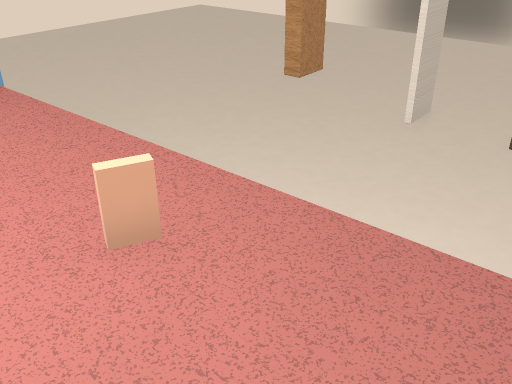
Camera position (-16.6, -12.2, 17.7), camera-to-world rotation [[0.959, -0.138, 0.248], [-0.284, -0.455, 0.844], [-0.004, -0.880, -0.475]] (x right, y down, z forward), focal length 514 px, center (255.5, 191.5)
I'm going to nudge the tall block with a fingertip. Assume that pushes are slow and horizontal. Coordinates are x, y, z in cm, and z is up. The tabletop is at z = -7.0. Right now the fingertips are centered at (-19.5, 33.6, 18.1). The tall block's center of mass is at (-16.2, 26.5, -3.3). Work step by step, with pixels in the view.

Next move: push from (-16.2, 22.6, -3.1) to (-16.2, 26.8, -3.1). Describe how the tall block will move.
Center of mass: (128, 202)
Path: (131, 223) to (128, 197)
The push is 3.9 cm up, and the edge of the base is 0.7 cm past the center of mass.
Tipping takes table friction over about 0.2, and most tables have more.
Answer: It starts to tip over.
